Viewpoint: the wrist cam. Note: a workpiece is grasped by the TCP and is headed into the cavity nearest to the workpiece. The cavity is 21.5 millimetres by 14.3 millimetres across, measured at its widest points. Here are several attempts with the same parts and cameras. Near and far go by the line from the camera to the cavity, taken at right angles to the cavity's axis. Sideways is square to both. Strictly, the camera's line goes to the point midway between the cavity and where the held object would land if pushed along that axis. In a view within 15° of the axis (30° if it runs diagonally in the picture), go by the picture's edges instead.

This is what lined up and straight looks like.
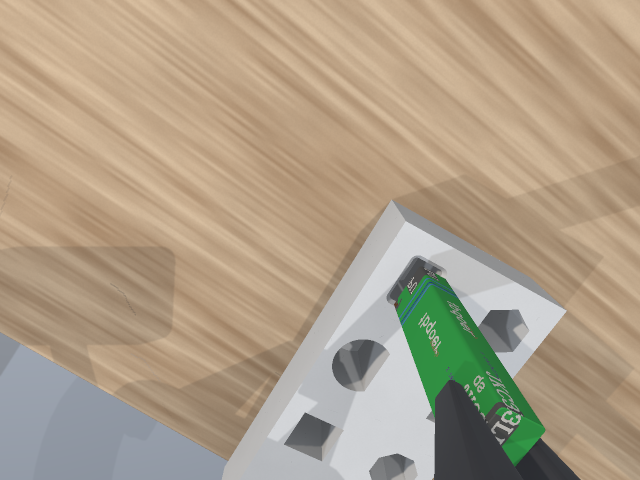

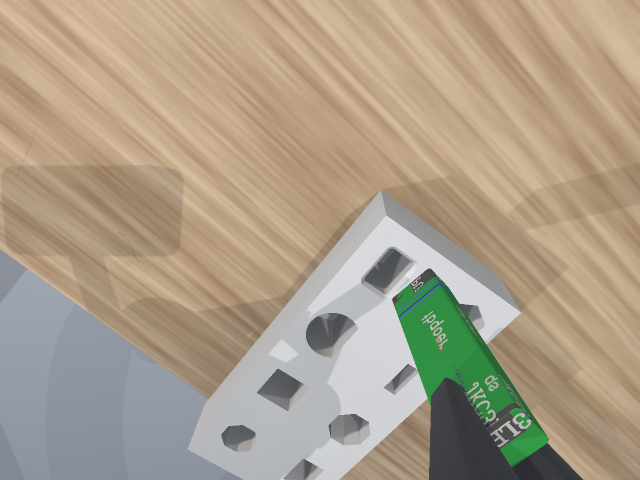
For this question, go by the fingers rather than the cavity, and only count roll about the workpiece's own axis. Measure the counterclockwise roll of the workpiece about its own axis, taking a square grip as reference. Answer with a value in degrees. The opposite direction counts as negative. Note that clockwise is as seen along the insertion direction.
-17.0
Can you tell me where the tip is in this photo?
[420, 294]
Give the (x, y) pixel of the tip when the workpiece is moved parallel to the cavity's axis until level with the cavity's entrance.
[411, 263]
